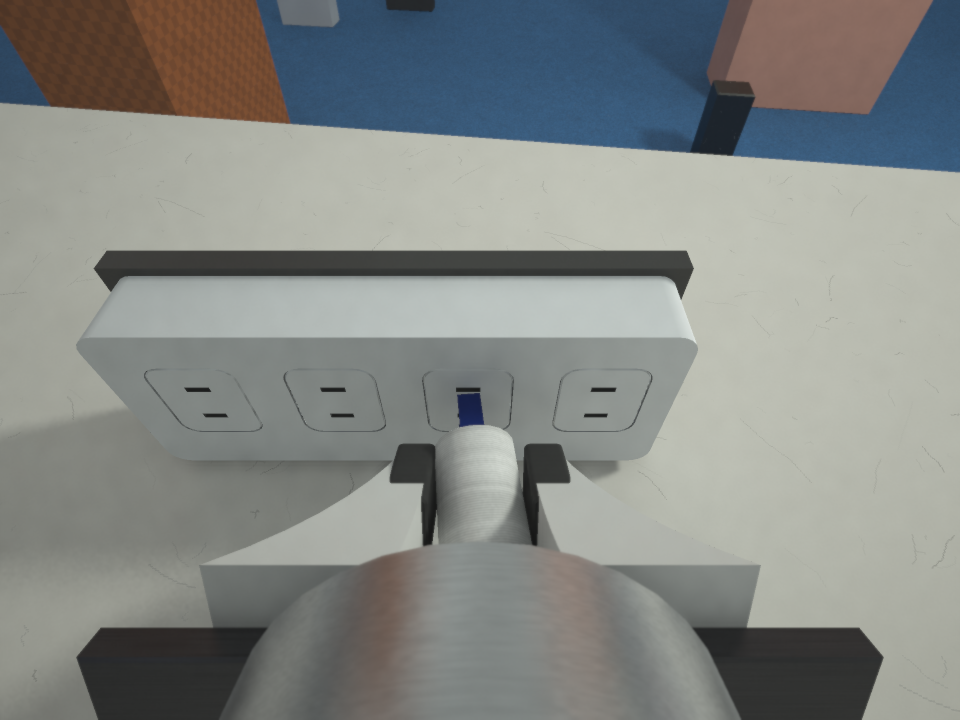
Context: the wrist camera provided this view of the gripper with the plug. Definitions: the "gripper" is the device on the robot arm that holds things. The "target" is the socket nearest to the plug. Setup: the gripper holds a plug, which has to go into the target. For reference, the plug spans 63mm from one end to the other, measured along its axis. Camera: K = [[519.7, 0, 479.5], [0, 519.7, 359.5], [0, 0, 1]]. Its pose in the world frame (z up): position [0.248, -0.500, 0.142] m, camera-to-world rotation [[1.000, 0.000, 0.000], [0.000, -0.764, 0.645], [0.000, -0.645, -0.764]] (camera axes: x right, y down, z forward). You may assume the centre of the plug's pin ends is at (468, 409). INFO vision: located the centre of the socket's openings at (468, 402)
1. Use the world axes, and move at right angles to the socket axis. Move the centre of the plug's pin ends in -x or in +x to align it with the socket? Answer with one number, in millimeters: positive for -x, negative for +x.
0
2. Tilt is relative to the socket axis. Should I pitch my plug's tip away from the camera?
No.
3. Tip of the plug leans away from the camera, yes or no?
Yes
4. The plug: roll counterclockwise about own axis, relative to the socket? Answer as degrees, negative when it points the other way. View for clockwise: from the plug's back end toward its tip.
0
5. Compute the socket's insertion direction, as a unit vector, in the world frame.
[0.00, 1.00, 0.00]
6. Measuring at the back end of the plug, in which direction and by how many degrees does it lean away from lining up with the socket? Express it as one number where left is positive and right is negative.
-5°
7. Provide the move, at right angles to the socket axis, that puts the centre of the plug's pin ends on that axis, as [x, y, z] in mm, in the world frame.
[-0.1, 0.0, 0.0]
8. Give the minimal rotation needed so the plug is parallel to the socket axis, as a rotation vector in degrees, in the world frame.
[7, 0, -6]
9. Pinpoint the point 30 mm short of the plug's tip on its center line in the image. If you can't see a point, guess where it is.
(479, 502)
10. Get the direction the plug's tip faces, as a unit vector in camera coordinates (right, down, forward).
[-0.10, -0.67, 0.73]
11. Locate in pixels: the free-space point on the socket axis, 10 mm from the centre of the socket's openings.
(468, 432)
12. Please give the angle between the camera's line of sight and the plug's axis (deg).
48°
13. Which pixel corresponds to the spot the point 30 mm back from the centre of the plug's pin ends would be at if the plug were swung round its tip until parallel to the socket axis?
(467, 510)
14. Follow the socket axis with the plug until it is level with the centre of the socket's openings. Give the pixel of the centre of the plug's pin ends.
(469, 402)
